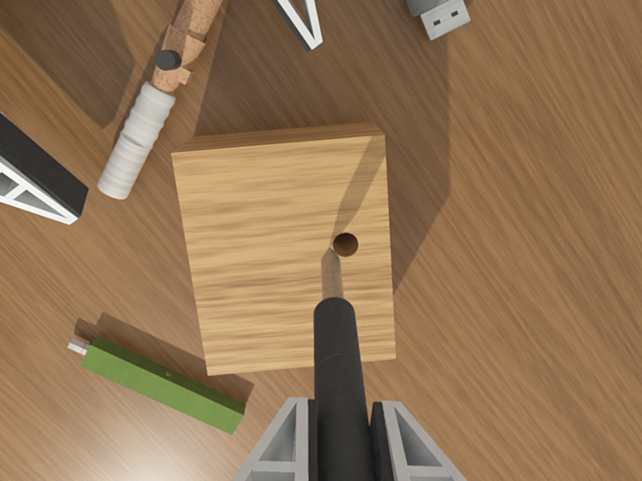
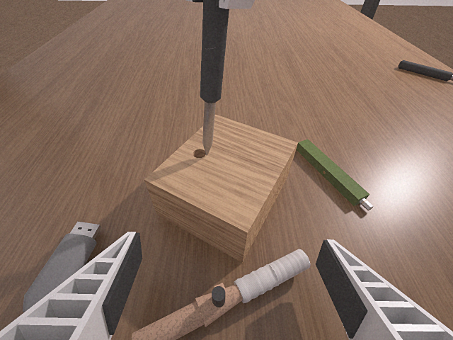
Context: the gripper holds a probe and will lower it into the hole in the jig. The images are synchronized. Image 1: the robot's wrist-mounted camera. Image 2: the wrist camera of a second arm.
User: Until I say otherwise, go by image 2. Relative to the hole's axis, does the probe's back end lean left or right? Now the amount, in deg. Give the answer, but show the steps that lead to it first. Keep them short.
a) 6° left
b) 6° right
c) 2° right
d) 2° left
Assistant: Leading end at [206, 155]
50 mm back along its center line: [212, 69]
If it were straight, that would be at [201, 73]
The difference has a component of 11.0 px right
At about 2.18 px/mm, that's 11.0 / 2.18 = 5.0 mm
Its back end leans asin(5.0 / 50) = 6° that way, so its leading end points left
=> b
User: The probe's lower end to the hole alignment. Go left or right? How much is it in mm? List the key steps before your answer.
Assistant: Leading end at [206, 155], hole at [199, 153]
Gap along the axis ≈ 0.6 mm
Pushed straight in, it lands at [206, 156]
Its miss has a component of 7.1 px right
Scale that way ≈ 1.65 px/mm
Offset = 7.1 / 1.65 = 4.3 mm
=> 4.3 mm left
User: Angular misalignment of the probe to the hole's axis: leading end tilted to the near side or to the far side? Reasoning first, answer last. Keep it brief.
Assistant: Leading end at [206, 155]
50 mm back along its center line: [212, 69]
If it were straight, that would be at [201, 73]
The difference has a component of 5.1 px to the far side
At about 0.95 px/mm, that's 5.1 / 0.95 = 5.4 mm
Its back end leans asin(5.4 / 50) = 6° that way, so its leading end points to the near side
=> near side
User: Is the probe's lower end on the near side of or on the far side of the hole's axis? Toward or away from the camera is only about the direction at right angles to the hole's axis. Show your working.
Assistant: Image 2: leading end at [206, 155], hole at [199, 153]
Image 1: leading end at [329, 248], hole at [345, 244]
Let g be the gap along the axis, d the offset away from image 2's camera, and s the offset to the right in image 2
s ≈ 4.3 mm
In image 2 it looks -1.4 mm out along the axis: 0.74 g + 0.67 d - 0.01 s = -1.4
In image 1 it looks 0.1 mm out along the axis: 0.32 g + 0.82 d + 0.47 s = 0.1
Solving: g = 0.4 mm, d = -2.5 mm
=> near side
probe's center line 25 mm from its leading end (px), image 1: [332, 290]
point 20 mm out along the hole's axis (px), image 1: [350, 267]
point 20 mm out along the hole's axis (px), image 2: [197, 126]
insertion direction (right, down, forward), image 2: [-0.02, 0.69, 0.72]
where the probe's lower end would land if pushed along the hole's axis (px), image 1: [329, 247]
